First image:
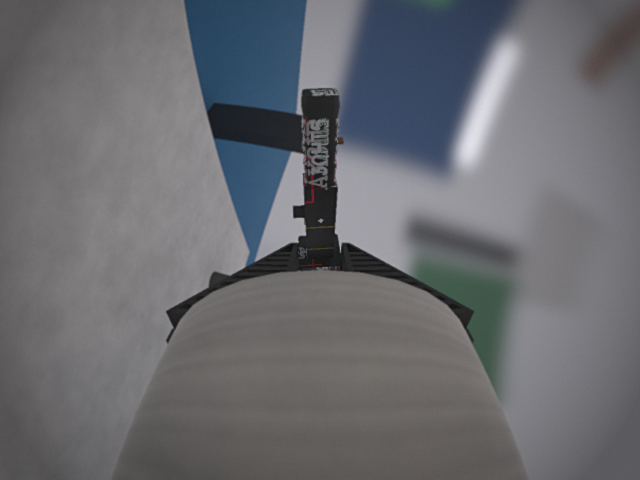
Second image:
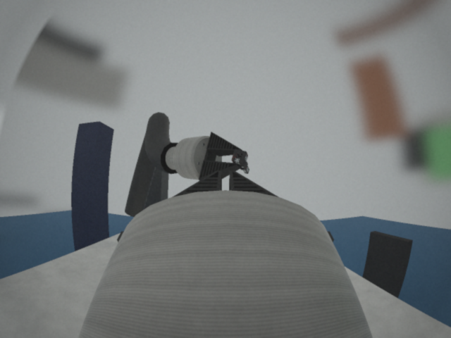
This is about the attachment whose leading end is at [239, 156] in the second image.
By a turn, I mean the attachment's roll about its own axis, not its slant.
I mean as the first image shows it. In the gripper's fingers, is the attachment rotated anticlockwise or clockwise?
Anticlockwise
